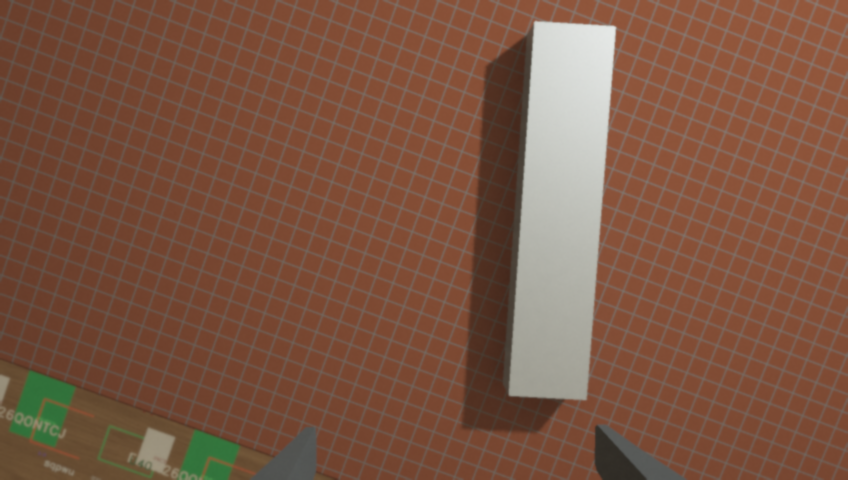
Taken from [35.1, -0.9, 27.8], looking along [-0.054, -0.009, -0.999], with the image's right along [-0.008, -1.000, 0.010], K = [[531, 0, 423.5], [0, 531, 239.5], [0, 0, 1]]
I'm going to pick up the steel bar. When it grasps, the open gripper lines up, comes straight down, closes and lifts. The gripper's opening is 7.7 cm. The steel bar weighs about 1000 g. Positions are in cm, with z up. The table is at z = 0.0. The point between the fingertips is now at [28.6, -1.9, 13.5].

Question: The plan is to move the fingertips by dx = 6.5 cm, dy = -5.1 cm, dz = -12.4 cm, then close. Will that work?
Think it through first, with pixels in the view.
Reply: Open fingertips: [461, 211] and [614, 210]
Their height above the table: 1.1 cm
Way in: clear.
The fingers overlap it by 0.8 cm from their tips.
Width at the pads: 3.9 cm
Once gripped, the pads press on it head-on.
Weight: about 1000 g
Center of mass: [556, 214], 0.2 cm horizontally from the middle of where it's gripped
The pads can hold that.
Answer: Yes

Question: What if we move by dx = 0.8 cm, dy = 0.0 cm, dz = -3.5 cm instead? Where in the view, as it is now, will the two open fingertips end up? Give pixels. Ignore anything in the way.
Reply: [335, 379] and [561, 378]

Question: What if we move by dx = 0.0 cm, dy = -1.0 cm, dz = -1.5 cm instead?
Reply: [358, 424] and [610, 422]
